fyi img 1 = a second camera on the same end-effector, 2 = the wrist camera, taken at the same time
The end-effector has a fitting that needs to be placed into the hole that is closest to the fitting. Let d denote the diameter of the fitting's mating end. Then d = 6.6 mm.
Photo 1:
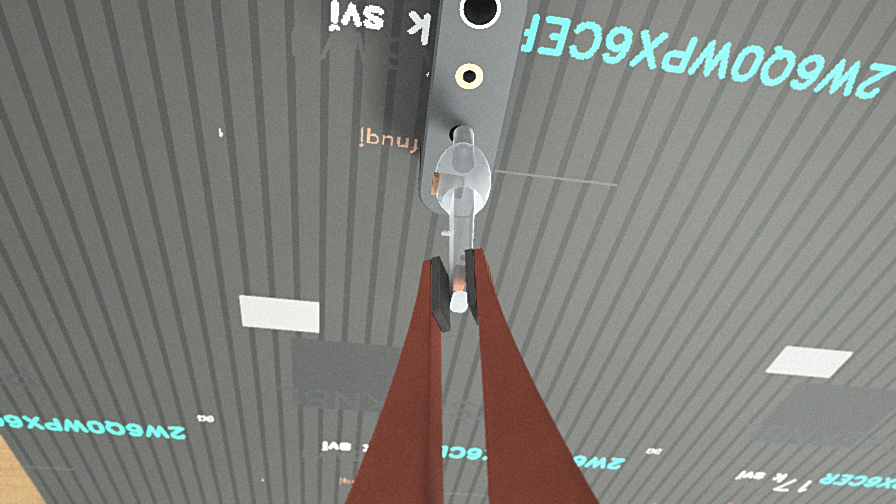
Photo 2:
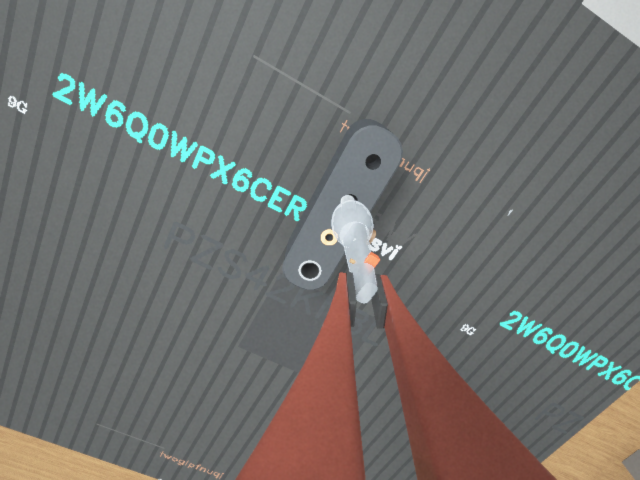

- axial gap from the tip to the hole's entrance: 0.3 mm
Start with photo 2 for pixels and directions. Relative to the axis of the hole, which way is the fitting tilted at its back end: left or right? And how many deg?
right, 0.8 deg
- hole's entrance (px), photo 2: (350, 201)
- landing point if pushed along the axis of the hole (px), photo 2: (347, 201)
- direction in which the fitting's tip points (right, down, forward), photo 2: [-0.01, -0.44, 0.90]
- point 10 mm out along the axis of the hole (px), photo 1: (460, 152)
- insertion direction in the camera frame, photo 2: [0.01, -0.41, 0.91]
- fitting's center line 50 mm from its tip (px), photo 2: (358, 252)
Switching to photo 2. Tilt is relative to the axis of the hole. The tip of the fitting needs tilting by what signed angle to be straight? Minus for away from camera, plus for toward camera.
-2.5°
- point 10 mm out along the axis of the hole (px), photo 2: (351, 208)
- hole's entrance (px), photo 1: (459, 134)
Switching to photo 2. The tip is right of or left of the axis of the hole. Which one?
left
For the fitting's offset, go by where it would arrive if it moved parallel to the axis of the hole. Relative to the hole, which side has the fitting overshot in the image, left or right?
Left
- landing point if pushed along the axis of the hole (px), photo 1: (463, 133)
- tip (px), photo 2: (347, 201)
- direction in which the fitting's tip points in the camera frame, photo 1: [0.03, -0.67, 0.74]
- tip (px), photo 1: (463, 133)
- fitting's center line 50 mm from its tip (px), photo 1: (461, 233)
